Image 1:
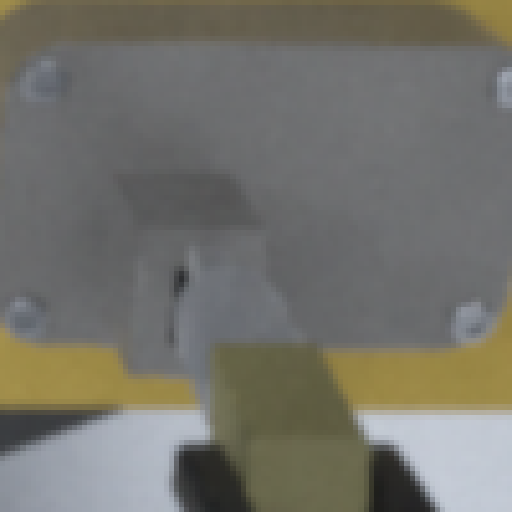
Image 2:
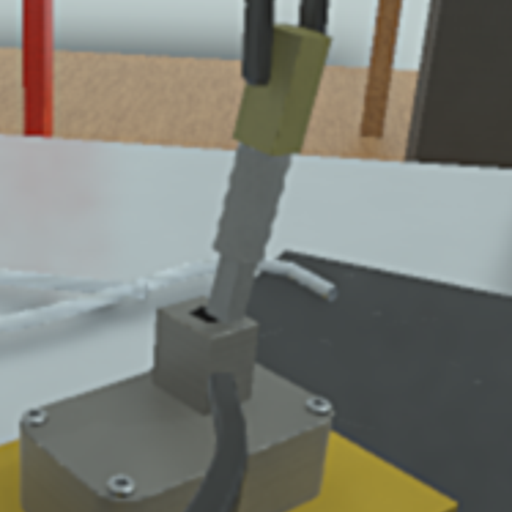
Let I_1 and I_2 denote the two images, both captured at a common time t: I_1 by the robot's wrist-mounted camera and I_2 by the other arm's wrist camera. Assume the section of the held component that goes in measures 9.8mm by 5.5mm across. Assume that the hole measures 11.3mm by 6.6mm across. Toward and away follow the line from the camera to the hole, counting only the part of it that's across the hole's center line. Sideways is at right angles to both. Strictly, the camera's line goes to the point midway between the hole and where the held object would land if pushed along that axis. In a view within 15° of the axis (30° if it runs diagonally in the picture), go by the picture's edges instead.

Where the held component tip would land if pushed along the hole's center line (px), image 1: [205, 268]
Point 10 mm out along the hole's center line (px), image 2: [209, 280]
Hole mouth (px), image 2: [206, 315]
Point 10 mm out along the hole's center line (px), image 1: [214, 339]
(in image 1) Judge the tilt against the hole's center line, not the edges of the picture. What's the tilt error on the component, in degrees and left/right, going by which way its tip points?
2° right
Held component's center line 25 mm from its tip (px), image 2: [244, 227]
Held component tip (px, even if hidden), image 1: [208, 274]
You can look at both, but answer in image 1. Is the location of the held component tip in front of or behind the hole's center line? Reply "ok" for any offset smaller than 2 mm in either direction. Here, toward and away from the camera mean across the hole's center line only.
In front
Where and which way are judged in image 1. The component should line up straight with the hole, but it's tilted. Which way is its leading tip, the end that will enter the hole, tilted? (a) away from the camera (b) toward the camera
a
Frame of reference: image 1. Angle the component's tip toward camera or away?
toward
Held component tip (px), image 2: [221, 315]
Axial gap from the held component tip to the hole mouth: 2.2 mm
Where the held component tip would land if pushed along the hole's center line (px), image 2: [221, 323]
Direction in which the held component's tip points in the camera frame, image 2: [-0.17, 0.89, 0.42]
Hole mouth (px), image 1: [198, 307]
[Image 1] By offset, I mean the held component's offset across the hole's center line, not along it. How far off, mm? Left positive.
-3.3 mm
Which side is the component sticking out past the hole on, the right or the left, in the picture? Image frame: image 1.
right
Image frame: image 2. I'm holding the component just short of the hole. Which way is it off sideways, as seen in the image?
Right.
